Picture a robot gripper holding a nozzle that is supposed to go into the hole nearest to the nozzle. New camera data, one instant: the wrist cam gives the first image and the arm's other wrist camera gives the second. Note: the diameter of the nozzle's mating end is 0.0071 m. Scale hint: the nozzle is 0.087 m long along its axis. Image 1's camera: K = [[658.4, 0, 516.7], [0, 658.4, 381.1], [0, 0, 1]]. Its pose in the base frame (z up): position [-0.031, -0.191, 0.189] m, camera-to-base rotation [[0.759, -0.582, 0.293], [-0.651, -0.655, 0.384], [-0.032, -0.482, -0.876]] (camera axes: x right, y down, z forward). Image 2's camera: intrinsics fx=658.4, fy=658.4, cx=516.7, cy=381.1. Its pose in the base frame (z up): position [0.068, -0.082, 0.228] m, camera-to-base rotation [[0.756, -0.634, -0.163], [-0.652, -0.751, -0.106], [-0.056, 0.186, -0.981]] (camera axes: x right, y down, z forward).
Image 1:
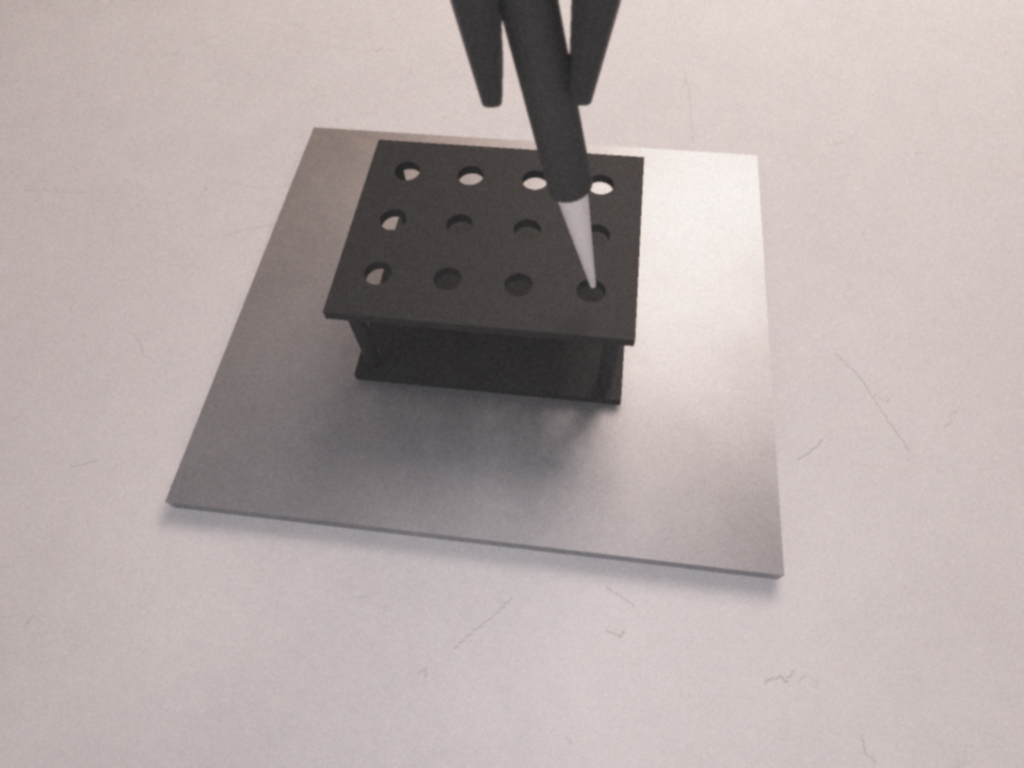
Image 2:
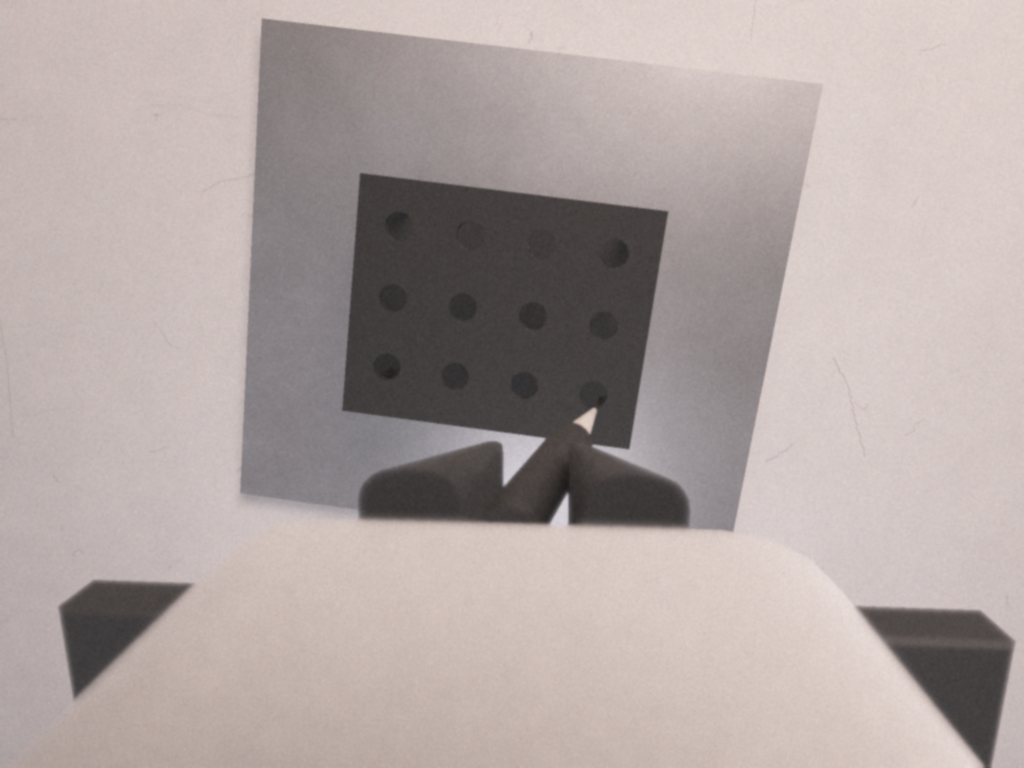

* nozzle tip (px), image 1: [593, 285]
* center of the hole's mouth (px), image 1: [591, 290]
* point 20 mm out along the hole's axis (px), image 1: [596, 241]
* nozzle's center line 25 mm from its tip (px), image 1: [578, 219]
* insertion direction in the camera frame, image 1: [0.03, 0.48, 0.88]
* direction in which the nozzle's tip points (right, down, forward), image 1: [0.24, 0.48, 0.84]
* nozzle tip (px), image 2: [594, 410]
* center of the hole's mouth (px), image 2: [593, 394]
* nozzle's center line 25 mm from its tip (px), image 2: [578, 432]
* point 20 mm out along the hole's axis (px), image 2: [597, 410]
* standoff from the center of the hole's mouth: 0.006 m
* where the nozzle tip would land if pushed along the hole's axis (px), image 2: [592, 405]
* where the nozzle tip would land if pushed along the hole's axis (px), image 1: [591, 300]
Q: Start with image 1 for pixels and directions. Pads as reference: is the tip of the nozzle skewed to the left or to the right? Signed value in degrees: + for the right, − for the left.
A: 12
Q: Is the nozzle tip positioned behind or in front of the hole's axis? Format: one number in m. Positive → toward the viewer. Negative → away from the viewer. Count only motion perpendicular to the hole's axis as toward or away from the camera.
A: 0.003
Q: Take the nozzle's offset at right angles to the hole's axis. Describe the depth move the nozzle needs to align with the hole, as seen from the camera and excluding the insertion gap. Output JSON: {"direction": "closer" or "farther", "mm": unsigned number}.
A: {"direction": "farther", "mm": 3}
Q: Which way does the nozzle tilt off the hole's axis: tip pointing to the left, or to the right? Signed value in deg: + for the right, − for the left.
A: 12
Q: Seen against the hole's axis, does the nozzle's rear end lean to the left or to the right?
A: left
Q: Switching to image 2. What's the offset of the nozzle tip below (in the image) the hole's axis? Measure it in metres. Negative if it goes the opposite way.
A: 0.003
